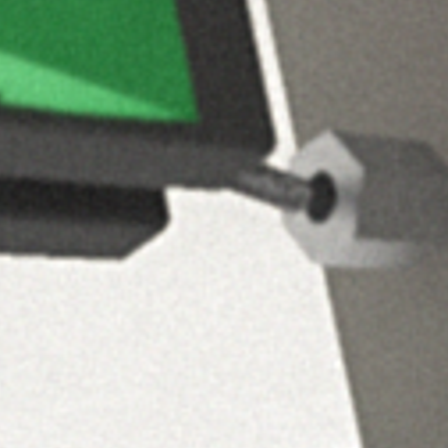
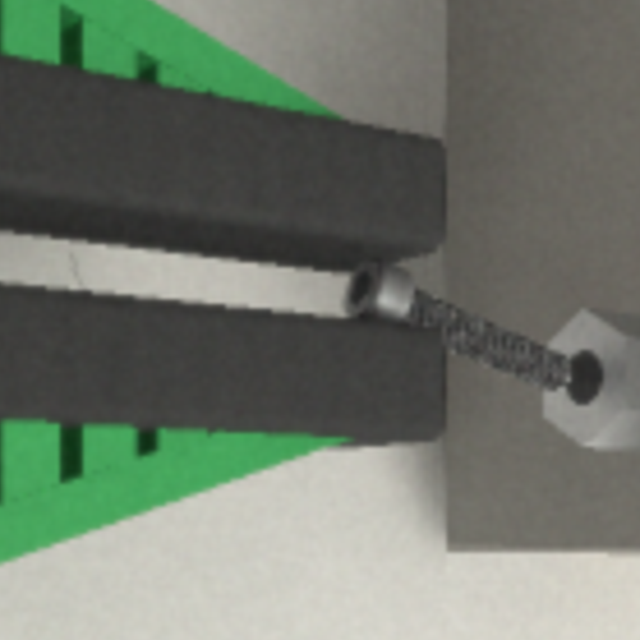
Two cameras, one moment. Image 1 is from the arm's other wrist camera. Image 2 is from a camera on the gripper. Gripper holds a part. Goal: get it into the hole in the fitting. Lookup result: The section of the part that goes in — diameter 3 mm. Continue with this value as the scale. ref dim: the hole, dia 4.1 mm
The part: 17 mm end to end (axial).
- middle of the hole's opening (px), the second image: [583, 377]

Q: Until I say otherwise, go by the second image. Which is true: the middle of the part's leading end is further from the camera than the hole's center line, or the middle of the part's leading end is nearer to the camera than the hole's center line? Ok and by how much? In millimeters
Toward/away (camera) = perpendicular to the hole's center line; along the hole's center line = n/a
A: 0.0 mm
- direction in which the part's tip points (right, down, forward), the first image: [0.63, 0.13, 0.77]
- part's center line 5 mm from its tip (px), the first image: [256, 180]

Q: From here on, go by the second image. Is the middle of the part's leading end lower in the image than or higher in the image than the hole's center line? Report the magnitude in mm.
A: higher, 0.1 mm
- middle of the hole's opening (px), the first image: [319, 197]
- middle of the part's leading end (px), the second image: [558, 374]

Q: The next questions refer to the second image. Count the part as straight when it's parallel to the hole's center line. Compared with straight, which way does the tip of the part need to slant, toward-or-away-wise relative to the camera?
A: Away from the camera

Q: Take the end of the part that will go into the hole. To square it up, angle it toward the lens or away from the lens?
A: Away from the lens
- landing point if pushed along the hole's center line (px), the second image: [583, 377]
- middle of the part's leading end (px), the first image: [295, 195]
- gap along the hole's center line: 2.4 mm
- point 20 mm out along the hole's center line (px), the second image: [356, 358]

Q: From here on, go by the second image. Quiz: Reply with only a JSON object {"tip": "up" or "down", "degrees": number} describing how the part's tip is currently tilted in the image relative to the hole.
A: {"tip": "down", "degrees": 15.3}

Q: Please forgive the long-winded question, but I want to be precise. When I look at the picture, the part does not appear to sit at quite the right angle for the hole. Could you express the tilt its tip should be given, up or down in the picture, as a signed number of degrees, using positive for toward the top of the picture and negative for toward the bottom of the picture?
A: +15.3°
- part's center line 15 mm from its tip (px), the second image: [389, 300]
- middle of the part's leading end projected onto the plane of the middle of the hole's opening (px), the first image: [320, 197]
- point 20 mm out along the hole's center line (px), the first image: [98, 178]
